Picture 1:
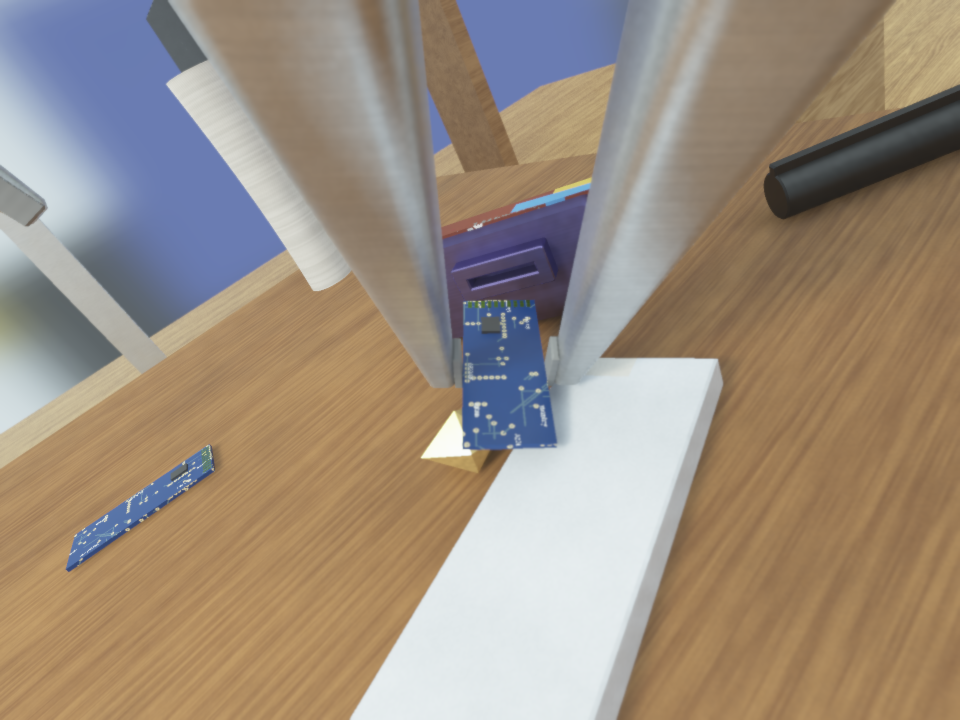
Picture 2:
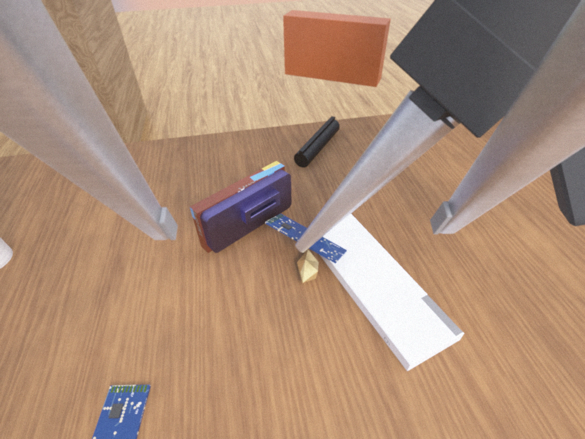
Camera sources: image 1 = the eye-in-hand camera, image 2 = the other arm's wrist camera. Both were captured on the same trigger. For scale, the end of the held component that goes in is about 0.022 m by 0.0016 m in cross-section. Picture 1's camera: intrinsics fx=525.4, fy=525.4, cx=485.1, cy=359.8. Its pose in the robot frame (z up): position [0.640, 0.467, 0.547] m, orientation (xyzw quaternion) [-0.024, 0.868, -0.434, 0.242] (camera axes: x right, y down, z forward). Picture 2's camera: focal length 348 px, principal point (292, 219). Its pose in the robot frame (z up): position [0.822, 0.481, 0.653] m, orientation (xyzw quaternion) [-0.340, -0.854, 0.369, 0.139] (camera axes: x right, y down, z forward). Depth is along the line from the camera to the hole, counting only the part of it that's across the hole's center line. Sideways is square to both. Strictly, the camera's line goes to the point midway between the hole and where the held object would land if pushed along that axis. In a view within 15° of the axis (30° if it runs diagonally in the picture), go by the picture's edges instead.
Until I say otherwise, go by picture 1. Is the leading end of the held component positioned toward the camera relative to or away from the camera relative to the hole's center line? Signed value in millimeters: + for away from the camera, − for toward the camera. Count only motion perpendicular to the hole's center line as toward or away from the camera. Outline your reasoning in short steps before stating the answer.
Picture 1: leading end at (498, 302), hole at (501, 276)
Picture 2: leading end at (273, 218), hole at (263, 208)
Let g be the gap along the axis, d the offset away from picture 1's camera, and s the offset to the right in picture 1
s ≈ 2.6 mm
In picture 1 it looks 7.6 mm out along the axis: 0.55 g + 0.84 d - 0.01 s = 7.6
In picture 2 it looks 10.0 mm out along the axis: 0.8 g + 0.14 d + 0.59 s = 10.0
Solving: g = 10.2 mm, d = 2.4 mm
Answer: 2.4

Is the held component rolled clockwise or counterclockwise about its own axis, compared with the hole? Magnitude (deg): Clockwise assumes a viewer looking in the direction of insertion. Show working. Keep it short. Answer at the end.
Across its leading end, its midline runs from (463, 302) to (534, 301)
Matched to the hole, that would run from (467, 314) to (531, 289)
So it's rolled about 24° clockwise
Answer: Clockwise, 24 deg

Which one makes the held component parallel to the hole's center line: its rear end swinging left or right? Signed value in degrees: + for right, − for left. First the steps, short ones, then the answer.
Leading end at (498, 302)
50 mm back along its center line: (507, 421)
If it were straight, that would be at (451, 413)
The difference has a component of 54.7 px right
At about 4.12 px/mm, that's 54.7 / 4.12 = 13.3 mm
Its rear end leans asin(13.3 / 50) = 15° that way, so its leading end points left
Answer: -15

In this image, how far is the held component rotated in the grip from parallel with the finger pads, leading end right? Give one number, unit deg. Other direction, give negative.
0
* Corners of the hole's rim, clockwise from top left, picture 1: (467, 280), (533, 262), (537, 272), (471, 289)
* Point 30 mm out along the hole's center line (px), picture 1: (477, 330)
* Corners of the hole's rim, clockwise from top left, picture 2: (251, 213), (275, 199), (275, 202), (251, 217)
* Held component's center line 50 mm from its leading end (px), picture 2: (331, 251)
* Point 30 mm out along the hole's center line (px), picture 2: (290, 228)
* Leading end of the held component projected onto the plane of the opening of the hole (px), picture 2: (264, 211)
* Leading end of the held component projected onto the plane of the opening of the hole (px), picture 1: (506, 285)
